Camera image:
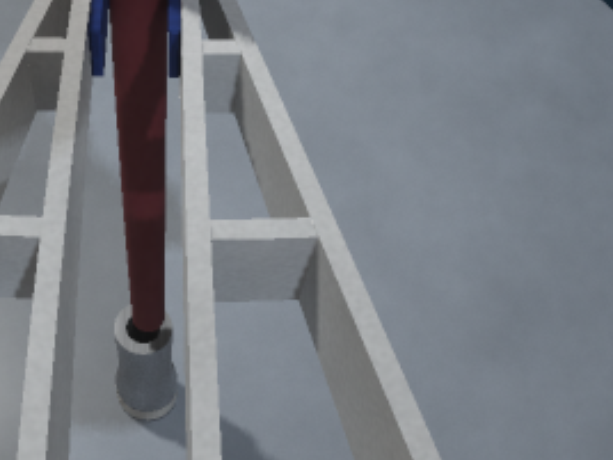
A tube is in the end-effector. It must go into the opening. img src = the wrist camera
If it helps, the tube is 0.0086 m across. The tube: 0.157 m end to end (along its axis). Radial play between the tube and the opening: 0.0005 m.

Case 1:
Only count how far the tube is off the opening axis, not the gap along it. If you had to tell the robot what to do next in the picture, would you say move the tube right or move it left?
I'd say move it left.
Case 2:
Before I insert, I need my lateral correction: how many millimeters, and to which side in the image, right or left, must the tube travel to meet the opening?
1.5 mm, left
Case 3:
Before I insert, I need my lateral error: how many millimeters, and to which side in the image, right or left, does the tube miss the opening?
1.5 mm, right
